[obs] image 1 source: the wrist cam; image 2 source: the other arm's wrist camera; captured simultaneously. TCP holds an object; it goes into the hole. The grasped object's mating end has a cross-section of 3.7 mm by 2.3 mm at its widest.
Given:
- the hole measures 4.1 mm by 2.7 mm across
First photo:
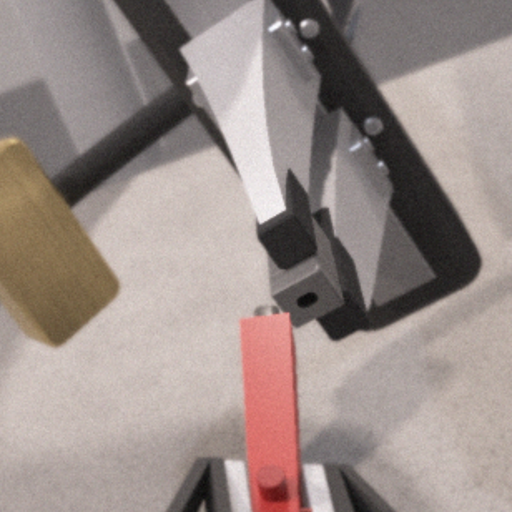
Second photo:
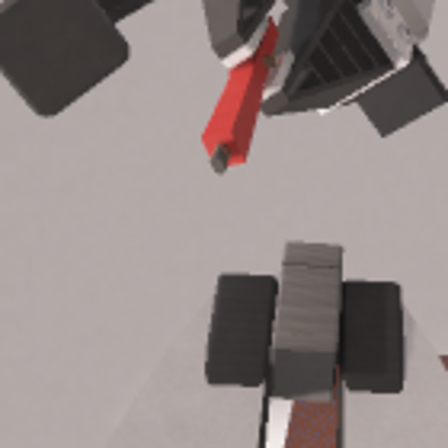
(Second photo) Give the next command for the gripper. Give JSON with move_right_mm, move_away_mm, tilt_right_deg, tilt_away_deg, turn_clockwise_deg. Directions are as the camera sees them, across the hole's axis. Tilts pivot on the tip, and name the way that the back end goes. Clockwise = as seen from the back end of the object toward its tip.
{"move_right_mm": 18.3, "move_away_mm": -4.0, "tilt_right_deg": -4, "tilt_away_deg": 4, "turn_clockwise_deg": -23}

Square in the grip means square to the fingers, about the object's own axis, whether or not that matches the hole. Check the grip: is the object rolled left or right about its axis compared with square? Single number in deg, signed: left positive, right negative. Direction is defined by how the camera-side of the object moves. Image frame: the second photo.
-17
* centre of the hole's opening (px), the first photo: (307, 300)
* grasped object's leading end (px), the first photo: (266, 311)
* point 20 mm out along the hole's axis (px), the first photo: (318, 366)
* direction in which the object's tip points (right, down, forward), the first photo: [0.11, -0.51, 0.85]
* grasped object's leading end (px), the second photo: (217, 166)
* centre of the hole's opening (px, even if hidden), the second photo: (312, 268)
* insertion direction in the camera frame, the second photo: [-0.03, 0.65, -0.76]
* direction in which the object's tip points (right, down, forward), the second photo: [-0.11, 0.69, -0.71]
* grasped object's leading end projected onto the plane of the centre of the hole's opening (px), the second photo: (193, 268)
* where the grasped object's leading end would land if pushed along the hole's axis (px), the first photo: (259, 218)

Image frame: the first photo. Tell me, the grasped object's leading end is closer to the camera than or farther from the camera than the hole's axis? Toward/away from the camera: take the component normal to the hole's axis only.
closer
